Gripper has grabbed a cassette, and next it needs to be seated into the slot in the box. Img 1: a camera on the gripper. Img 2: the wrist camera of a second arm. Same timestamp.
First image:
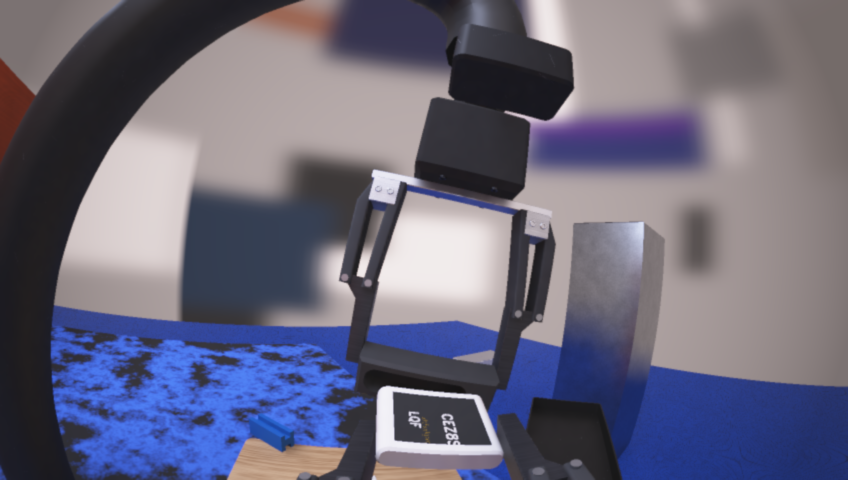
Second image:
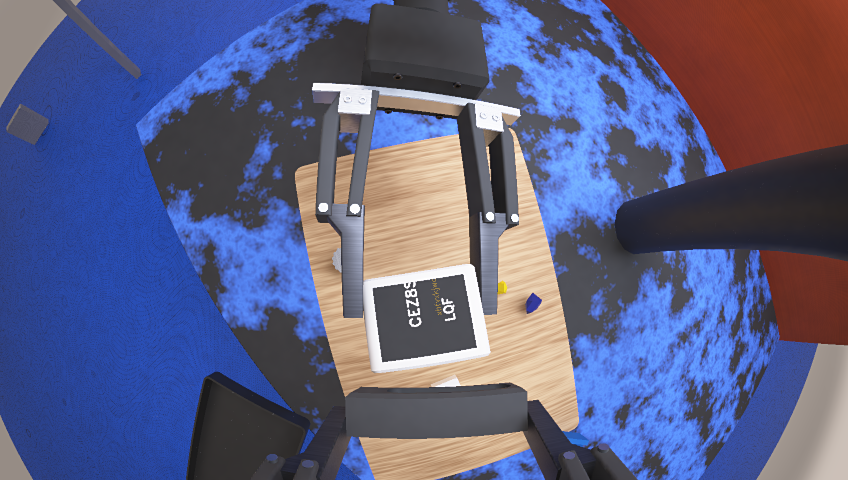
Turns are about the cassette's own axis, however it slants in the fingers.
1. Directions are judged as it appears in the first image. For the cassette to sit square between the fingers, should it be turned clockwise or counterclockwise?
counterclockwise

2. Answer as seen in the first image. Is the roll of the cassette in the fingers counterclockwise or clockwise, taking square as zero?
clockwise

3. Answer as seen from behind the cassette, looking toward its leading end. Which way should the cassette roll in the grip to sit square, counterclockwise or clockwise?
counterclockwise

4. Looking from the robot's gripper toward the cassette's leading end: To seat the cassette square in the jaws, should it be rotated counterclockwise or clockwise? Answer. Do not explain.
counterclockwise
